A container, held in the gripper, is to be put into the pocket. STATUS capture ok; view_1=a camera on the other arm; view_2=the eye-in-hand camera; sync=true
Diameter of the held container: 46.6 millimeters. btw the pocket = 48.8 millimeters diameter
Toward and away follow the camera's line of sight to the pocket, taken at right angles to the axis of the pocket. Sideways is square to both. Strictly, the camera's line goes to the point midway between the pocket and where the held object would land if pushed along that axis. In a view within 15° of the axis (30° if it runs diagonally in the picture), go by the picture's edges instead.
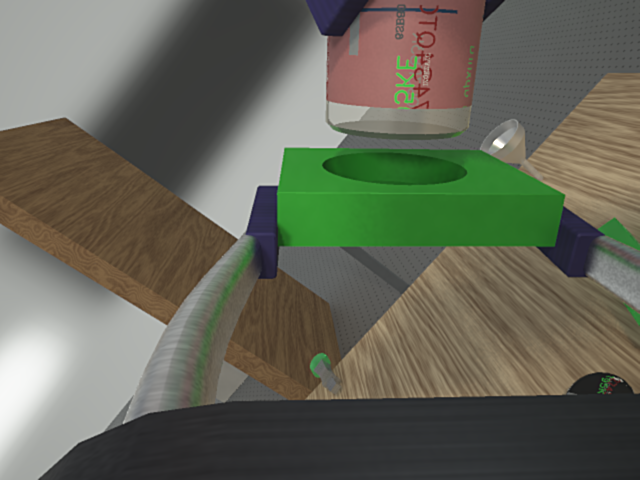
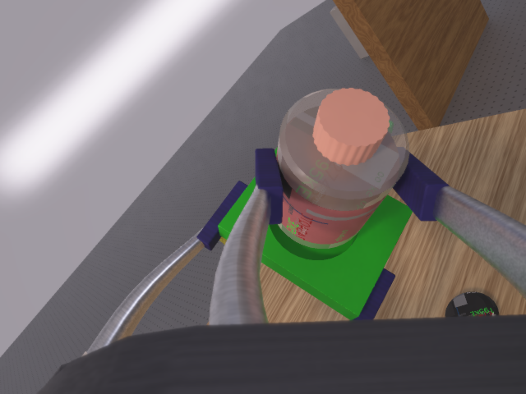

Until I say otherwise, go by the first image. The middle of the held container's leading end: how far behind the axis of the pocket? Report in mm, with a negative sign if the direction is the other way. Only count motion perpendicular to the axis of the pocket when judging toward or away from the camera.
+0.3
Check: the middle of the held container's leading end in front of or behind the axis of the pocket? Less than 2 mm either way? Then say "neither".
neither
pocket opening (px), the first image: (393, 166)
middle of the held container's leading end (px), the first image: (395, 129)
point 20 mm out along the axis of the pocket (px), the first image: (397, 106)
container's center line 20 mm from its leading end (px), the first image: (400, 65)
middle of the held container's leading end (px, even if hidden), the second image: (318, 204)
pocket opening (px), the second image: (314, 214)
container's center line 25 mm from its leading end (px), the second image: (327, 181)
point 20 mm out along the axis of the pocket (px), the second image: (320, 198)
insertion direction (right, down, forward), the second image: [-0.04, 0.43, 0.90]
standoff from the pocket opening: 12.6 mm
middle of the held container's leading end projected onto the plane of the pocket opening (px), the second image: (314, 213)
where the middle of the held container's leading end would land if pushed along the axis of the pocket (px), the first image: (392, 166)
